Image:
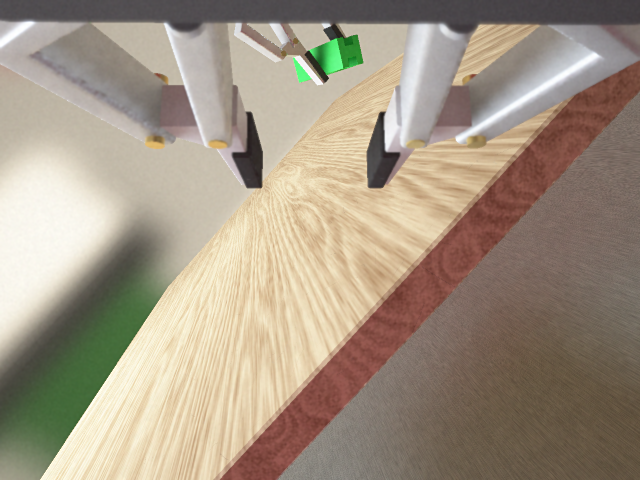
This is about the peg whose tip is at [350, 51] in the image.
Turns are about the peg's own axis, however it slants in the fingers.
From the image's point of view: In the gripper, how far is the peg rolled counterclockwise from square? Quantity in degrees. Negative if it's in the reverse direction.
-29
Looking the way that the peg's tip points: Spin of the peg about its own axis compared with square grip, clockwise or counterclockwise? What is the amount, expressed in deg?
Counterclockwise, 29°
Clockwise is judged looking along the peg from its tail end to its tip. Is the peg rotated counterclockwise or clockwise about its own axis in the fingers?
Counterclockwise
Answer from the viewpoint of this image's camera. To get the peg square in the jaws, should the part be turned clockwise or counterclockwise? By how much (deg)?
Counterclockwise, 29°
